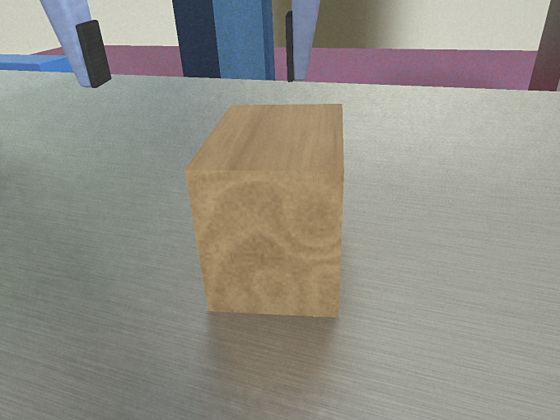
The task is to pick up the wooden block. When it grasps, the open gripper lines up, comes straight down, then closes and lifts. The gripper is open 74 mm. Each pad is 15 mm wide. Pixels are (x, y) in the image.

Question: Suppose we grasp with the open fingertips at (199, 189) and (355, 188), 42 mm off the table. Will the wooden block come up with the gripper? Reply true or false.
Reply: true
